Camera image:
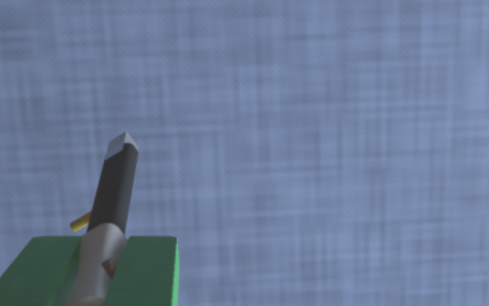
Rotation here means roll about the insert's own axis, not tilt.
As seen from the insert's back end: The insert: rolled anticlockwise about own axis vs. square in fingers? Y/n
Yes
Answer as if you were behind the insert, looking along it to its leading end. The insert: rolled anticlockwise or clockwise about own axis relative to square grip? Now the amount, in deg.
30° anticlockwise
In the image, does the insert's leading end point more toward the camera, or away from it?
Away
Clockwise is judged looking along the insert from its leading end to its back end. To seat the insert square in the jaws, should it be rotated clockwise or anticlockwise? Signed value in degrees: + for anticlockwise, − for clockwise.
30
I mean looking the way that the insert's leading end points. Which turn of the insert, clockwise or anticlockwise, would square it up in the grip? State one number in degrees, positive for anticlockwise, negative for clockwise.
-30
